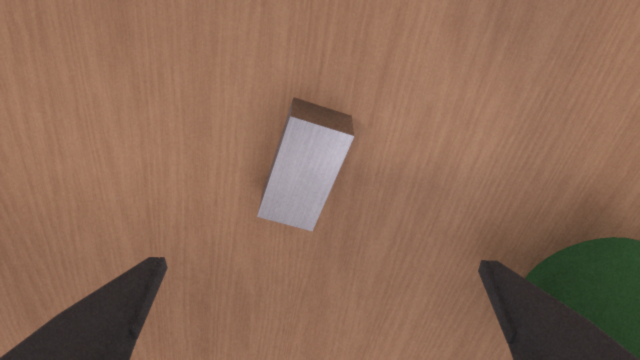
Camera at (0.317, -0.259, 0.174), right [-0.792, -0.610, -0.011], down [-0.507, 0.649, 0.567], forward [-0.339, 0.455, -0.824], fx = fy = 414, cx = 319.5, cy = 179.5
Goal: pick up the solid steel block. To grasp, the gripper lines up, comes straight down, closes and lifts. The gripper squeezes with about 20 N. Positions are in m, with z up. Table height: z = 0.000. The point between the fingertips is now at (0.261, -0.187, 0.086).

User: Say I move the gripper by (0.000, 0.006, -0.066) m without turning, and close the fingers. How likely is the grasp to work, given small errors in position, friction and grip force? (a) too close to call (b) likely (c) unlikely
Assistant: a
